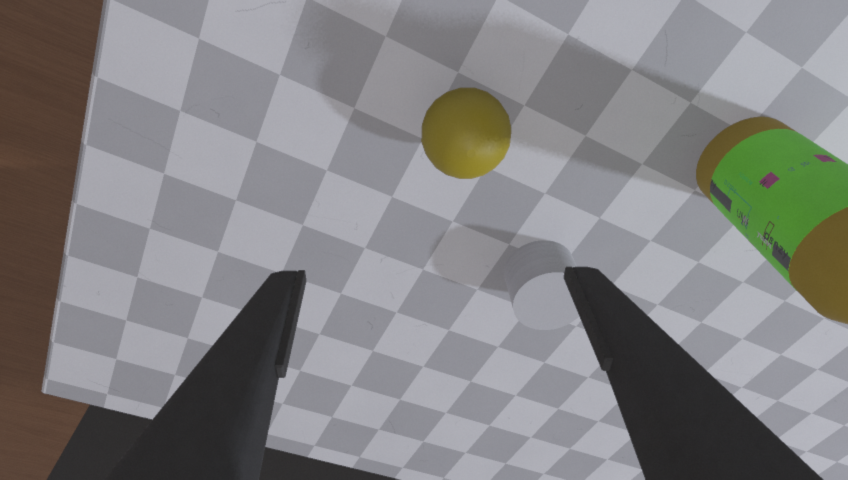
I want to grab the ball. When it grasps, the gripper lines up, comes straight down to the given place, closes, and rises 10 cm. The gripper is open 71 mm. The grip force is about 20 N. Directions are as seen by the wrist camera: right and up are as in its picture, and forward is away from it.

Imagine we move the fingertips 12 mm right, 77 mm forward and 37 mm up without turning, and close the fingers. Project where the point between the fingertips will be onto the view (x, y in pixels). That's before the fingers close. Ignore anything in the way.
[461, 173]

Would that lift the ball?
No.

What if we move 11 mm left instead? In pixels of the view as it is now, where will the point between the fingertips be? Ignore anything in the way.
[396, 273]

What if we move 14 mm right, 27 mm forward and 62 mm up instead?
[477, 78]

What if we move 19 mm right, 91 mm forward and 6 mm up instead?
[474, 248]

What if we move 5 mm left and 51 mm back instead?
[413, 290]
